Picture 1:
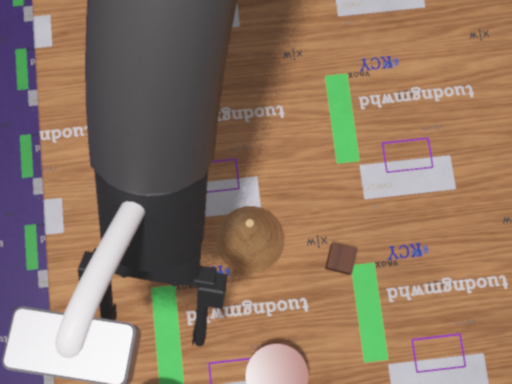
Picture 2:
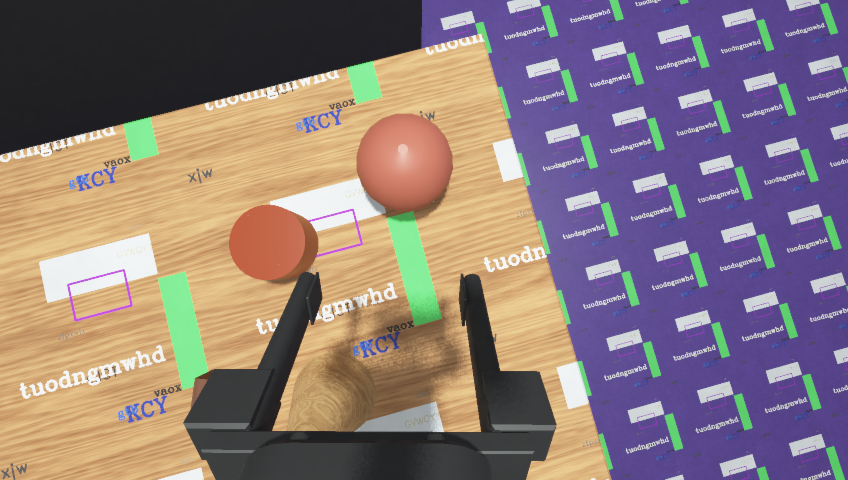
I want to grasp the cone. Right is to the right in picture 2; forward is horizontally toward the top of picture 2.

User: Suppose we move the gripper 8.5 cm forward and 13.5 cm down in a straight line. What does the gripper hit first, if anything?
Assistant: The ball
